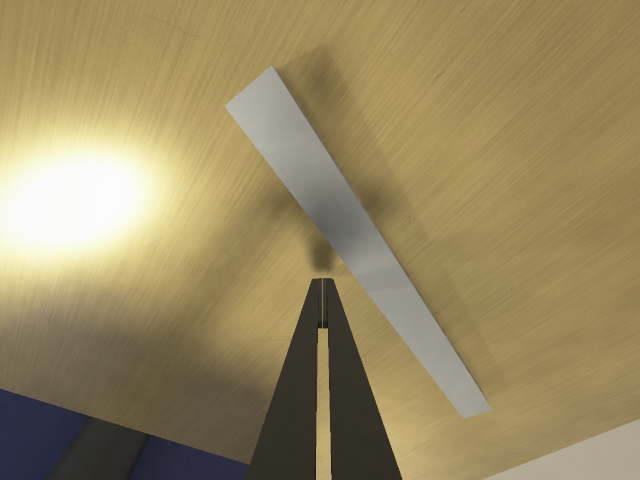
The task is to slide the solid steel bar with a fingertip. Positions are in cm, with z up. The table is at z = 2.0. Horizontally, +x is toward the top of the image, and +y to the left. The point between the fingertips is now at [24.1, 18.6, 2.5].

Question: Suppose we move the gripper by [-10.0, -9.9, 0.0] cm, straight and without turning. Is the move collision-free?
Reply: No
